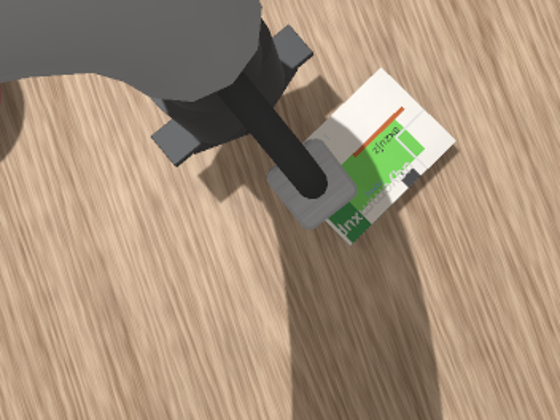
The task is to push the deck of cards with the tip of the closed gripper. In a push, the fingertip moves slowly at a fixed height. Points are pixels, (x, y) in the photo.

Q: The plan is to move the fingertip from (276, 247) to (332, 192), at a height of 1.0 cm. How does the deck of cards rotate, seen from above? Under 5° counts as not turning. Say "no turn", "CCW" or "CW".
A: no turn
